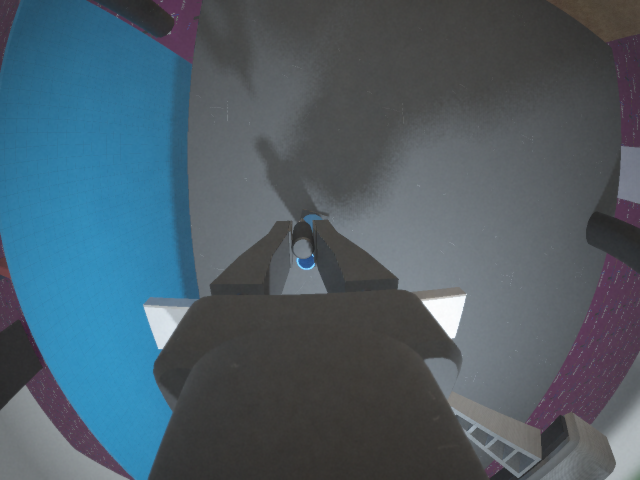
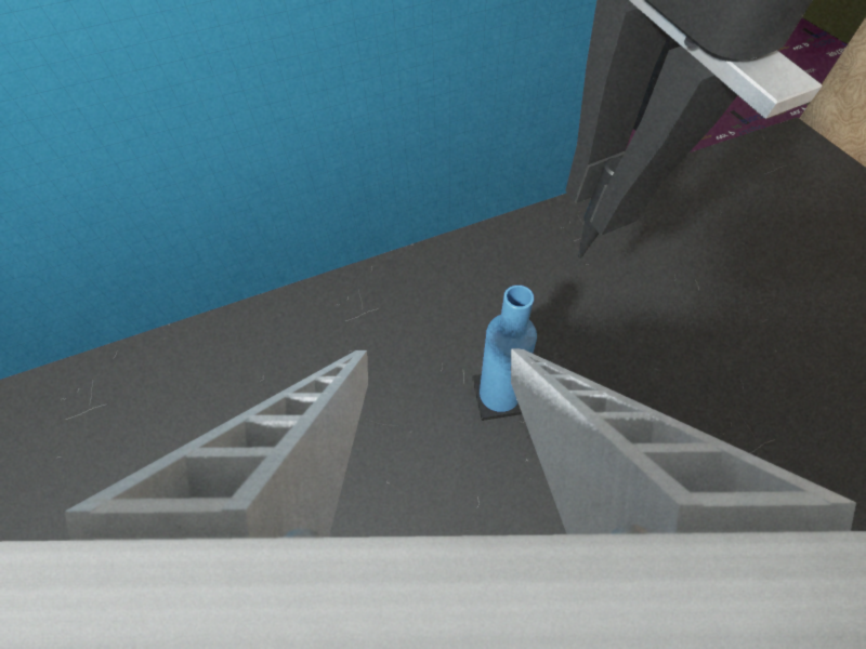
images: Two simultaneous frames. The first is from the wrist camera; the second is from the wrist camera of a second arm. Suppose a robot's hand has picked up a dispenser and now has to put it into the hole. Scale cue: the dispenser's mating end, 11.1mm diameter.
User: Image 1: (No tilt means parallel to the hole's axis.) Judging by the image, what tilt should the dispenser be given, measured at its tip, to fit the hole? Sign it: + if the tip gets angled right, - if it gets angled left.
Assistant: 4.9°

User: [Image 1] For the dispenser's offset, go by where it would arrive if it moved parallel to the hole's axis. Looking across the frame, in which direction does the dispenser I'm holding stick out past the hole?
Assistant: To the left.

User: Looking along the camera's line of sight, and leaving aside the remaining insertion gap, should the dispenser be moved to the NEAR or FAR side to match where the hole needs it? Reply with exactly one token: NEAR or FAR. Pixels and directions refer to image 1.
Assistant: FAR

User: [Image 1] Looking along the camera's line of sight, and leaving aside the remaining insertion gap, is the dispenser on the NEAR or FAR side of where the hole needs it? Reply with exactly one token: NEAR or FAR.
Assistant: NEAR

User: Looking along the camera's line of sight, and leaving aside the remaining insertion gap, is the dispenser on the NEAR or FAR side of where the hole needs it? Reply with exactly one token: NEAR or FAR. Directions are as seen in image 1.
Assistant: NEAR
